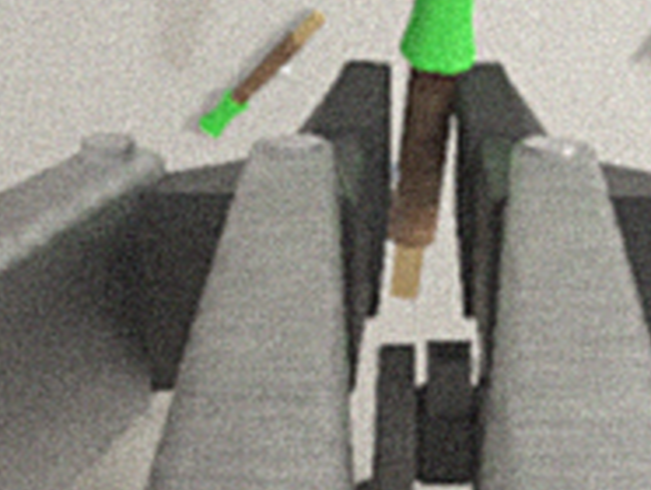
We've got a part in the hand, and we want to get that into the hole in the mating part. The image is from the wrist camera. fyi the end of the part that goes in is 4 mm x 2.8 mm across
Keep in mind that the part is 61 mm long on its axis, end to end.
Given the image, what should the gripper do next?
Tilt the part's rear end 5° left, pivoting on its tip. Move the part 0.0071 m right and 0.0007 m away from the camera. Then slide it straight in.

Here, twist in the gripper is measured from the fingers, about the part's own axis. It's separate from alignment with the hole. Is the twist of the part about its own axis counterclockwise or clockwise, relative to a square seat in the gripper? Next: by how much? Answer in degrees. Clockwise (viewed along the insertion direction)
Can't tell exactly from this view: probably between 22° clockwise and 18° counterclockwise. I'd look again from closer, or from another side.

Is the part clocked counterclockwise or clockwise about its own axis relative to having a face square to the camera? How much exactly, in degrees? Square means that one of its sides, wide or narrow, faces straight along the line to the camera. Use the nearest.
Unclear from this view: somewhere between 22° clockwise and 19° counterclockwise. I'd look again from closer, or from another side.
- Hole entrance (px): (449, 354)
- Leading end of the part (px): (403, 291)
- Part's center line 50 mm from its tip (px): (441, 15)
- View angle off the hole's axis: 36°
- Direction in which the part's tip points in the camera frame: [-0.07, 0.74, 0.67]
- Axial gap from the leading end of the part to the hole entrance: 0.0163 m
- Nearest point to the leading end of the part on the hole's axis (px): (452, 288)
